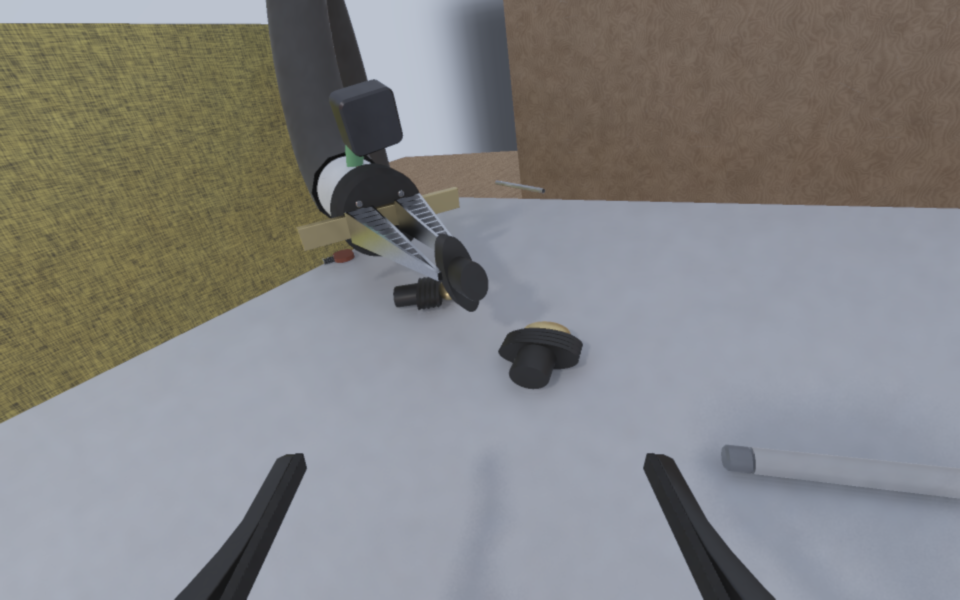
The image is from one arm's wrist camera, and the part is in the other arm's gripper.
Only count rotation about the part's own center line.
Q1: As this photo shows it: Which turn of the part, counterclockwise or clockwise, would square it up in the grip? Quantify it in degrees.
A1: clockwise, 5.7°
